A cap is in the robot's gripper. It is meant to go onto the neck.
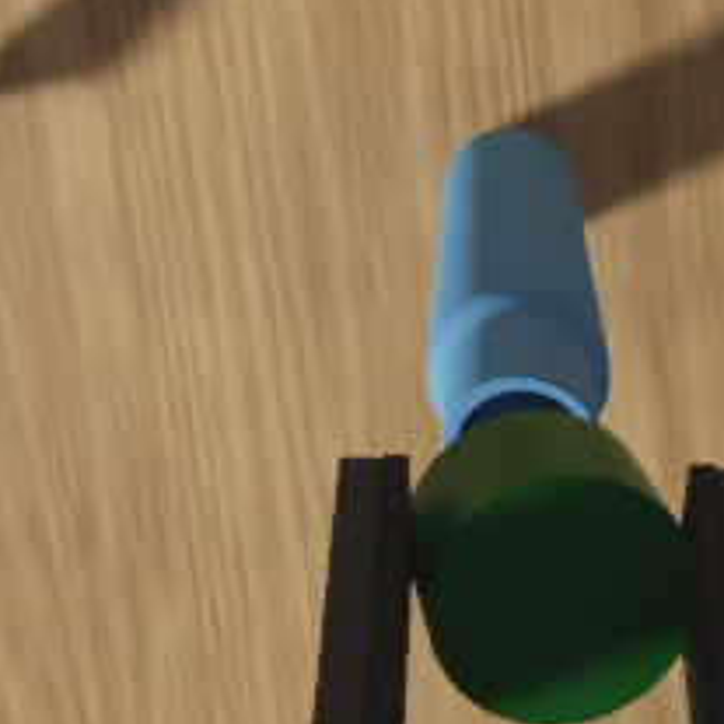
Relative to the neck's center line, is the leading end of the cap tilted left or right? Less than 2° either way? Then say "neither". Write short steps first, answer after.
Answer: Leading end at [529, 526]
10 mm back along its center line: [555, 583]
If it were straight, that would be at [532, 583]
The difference has a component of 22.6 px right
At about 11.67 px/mm, that's 22.6 / 11.67 = 1.9 mm
Its back end leans asin(1.9 / 10) = 11° that way, so its leading end points left
Answer: left
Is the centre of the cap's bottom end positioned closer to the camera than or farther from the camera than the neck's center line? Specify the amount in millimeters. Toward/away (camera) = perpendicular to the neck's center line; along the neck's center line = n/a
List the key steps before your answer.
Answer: Leading end at [529, 526], neck at [521, 452]
Gap along the axis ≈ 30.2 mm
Pushed straight on, it lands at [522, 393]
Its miss has a component of 58.8 px closer to the camera
Scale that way ≈ 8.25 px/mm
Offset = 58.8 / 8.25 = 7.1 mm
Answer: closer, 7.1 mm
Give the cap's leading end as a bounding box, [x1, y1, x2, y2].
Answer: [405, 408, 651, 640]
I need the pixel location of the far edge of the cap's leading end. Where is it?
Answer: [534, 639]
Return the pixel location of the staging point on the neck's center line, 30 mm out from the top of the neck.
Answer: [528, 595]
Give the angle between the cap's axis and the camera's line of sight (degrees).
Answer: 31°
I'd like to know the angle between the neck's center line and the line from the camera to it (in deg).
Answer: 26°
